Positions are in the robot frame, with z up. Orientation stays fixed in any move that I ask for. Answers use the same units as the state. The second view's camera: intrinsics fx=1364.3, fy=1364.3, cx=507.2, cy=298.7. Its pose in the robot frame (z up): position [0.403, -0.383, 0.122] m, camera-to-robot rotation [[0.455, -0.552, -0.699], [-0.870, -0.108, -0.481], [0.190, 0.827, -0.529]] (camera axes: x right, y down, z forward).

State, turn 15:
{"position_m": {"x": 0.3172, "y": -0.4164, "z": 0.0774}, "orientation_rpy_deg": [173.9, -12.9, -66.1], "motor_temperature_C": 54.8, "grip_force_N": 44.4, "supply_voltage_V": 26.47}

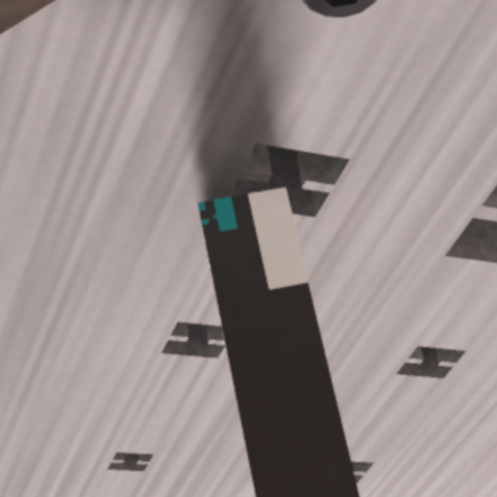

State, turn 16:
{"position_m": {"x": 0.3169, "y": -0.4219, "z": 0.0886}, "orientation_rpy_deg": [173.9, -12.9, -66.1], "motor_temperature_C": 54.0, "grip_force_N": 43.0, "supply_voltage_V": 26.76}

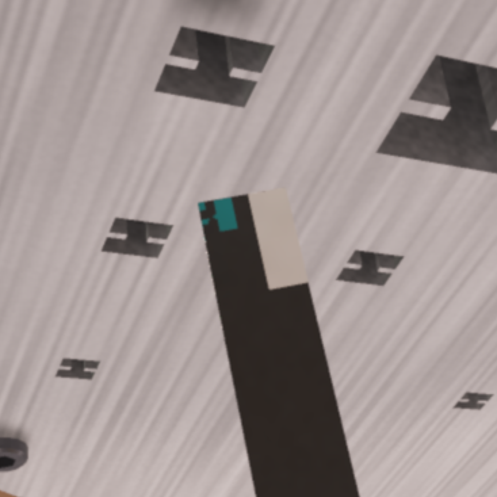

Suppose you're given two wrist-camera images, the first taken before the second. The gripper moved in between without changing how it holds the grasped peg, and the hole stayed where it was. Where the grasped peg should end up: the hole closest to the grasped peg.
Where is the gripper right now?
{"x": 0.3169, "y": -0.4219, "z": 0.0886}
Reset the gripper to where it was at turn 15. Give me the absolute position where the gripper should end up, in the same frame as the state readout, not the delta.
{"x": 0.3172, "y": -0.4164, "z": 0.0774}
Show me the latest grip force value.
43.0 N
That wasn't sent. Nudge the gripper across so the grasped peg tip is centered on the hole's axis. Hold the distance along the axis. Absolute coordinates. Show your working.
Now at {"x": 0.3169, "y": -0.4219, "z": 0.0886}
Move by {"x": 0.0034, "y": 0.0027, "z": 0.0000}
x: 0.3169 + 0.0034 = 0.3203
y: -0.4219 + 0.0027 = -0.4192
z: 0.0886 + 0.0000 = 0.0886
=> {"x": 0.3203, "y": -0.4192, "z": 0.0886}
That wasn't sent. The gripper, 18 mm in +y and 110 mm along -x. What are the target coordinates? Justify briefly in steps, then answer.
Now at {"x": 0.3169, "y": -0.4219, "z": 0.0886}
Move by {"x": -0.1100, "y": 0.0180, "z": 0.0000}
x: 0.3169 - 0.1100 = 0.2069
y: -0.4219 + 0.0180 = -0.4039
z: 0.0886 + 0.0000 = 0.0886
=> {"x": 0.2069, "y": -0.4039, "z": 0.0886}
